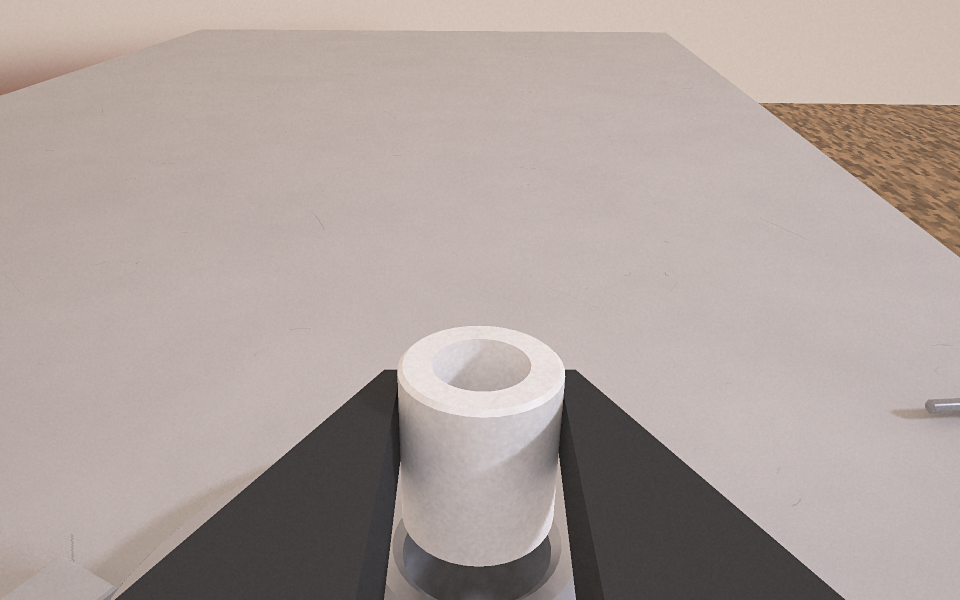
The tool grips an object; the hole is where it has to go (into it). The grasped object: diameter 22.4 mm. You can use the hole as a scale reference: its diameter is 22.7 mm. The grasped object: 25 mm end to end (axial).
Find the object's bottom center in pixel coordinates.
(477, 508)
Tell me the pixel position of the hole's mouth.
(477, 540)
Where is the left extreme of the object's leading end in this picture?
(402, 507)
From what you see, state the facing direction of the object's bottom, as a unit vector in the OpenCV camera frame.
[-0.02, 0.89, 0.45]
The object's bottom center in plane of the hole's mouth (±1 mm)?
no
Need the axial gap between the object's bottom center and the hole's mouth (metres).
0.0063
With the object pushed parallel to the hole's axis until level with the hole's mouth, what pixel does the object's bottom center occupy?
(477, 540)
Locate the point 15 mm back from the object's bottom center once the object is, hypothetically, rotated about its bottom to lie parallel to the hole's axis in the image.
(477, 426)
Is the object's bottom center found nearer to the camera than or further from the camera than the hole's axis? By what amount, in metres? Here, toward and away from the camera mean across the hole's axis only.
0.0000 m
